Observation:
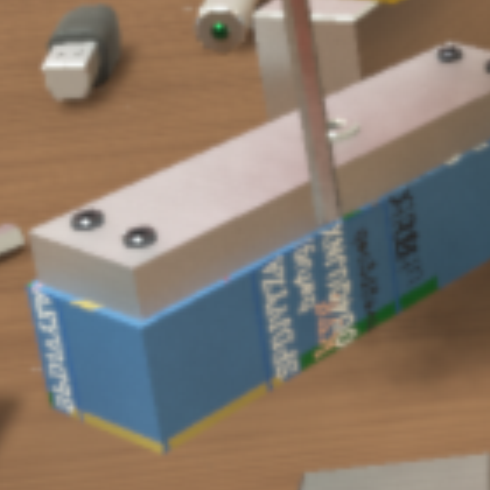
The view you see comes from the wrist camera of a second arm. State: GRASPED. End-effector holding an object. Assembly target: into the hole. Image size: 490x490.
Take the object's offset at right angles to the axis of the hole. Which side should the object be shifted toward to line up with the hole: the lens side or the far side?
the far side
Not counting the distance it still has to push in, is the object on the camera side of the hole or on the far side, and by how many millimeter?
On the camera side, 42 mm.
